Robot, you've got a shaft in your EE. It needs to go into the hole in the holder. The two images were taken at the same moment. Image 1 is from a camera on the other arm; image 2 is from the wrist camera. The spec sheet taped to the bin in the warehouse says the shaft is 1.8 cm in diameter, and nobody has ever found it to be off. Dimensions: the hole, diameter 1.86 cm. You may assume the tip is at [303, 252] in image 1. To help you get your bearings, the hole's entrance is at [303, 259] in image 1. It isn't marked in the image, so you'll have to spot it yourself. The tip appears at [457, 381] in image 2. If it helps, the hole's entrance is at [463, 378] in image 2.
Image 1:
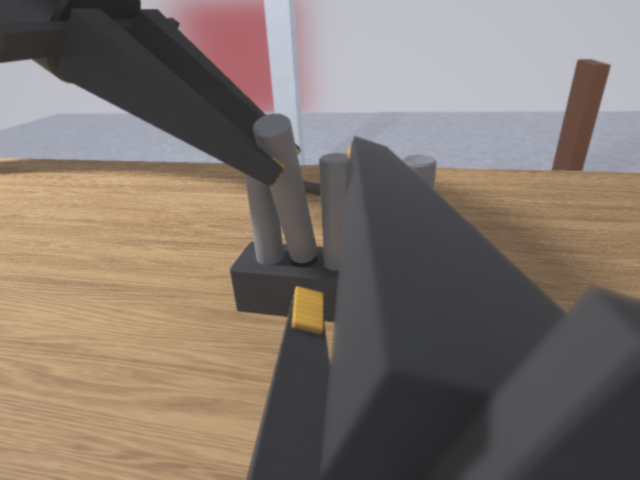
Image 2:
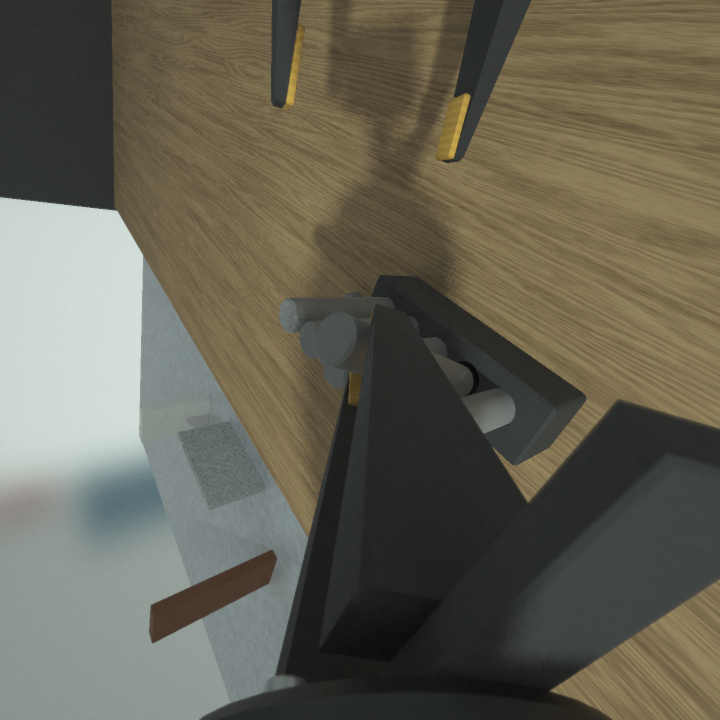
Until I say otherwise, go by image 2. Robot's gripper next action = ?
Swing the shaft's tail end 14° toward the bottom of the picture and 16° further from the camera, pivoting on its tip. Move the shaft 1.0 mm toward the top of the picture and 1.1 mm nearer to the camera. Then slide it straight in.
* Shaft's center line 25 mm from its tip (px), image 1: [297, 226]
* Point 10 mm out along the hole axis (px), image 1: [302, 246]
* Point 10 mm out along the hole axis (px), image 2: [451, 381]
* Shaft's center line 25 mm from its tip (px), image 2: [434, 374]
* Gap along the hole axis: 4.4 mm
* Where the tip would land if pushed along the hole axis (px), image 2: [462, 380]
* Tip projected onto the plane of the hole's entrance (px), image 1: [304, 258]
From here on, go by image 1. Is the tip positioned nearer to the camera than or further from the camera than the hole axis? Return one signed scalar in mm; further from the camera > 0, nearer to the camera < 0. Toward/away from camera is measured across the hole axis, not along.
+1.4
